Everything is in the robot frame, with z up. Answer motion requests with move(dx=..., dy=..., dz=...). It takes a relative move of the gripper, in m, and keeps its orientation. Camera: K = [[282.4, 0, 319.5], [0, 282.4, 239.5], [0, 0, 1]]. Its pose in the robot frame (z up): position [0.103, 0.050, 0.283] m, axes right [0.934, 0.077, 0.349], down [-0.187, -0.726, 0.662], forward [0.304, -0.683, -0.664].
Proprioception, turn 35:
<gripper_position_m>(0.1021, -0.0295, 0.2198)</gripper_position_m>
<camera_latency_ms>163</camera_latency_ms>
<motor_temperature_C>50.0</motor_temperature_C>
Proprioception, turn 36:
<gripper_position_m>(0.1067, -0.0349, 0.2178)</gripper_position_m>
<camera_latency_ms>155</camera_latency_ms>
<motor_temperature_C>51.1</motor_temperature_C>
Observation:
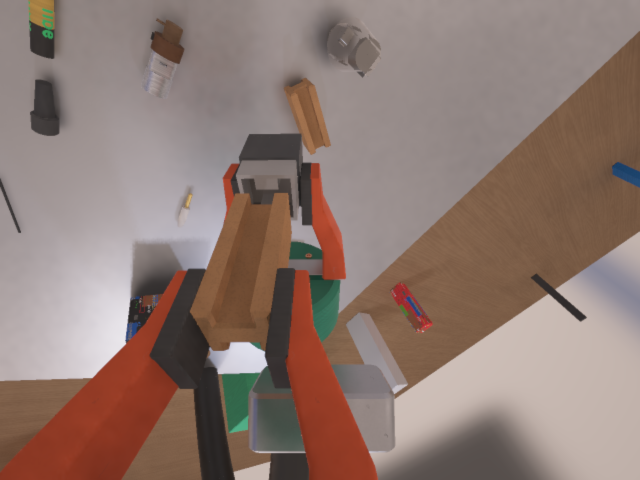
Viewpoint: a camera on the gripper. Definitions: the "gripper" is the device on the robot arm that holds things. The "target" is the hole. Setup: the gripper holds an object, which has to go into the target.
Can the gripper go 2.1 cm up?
move(dx=0.0000, dy=0.0000, dz=0.0210)
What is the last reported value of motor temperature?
51.1 C
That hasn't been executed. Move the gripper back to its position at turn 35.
move(dx=-0.0046, dy=0.0054, dz=0.0020)
